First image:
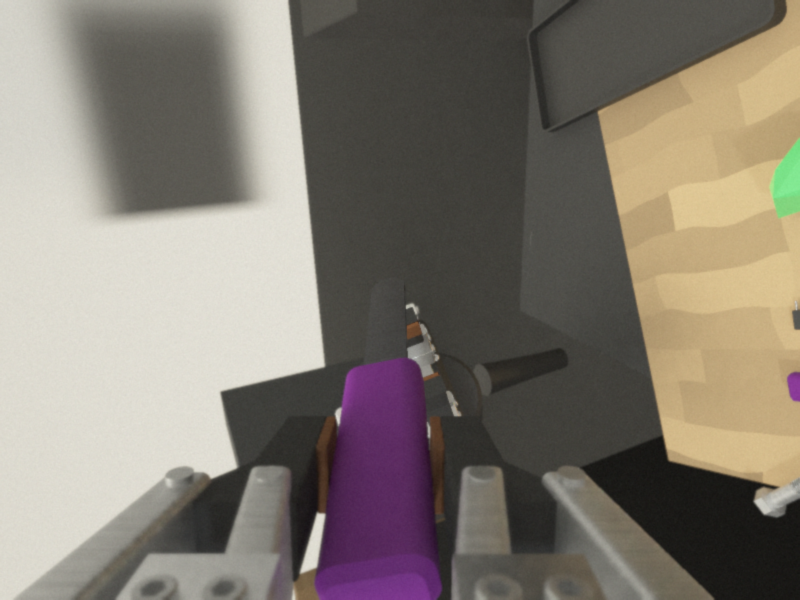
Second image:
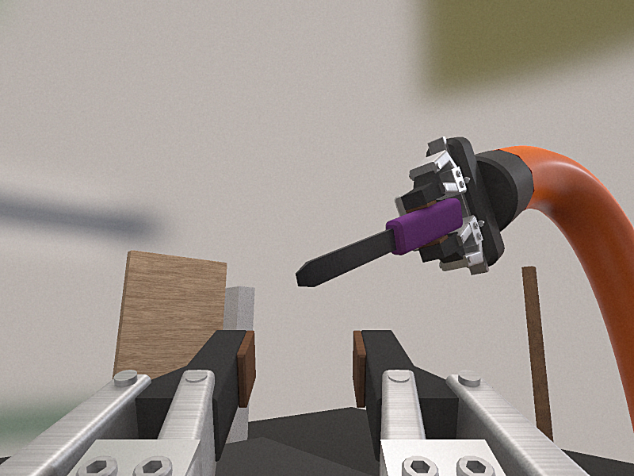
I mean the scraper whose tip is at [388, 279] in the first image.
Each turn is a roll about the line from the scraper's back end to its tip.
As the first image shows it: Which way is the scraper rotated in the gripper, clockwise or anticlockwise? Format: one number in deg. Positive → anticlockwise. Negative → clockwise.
12
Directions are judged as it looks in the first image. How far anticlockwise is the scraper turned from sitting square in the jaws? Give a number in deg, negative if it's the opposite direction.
12
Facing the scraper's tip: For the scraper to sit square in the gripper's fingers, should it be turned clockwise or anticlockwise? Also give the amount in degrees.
Anticlockwise, 12°
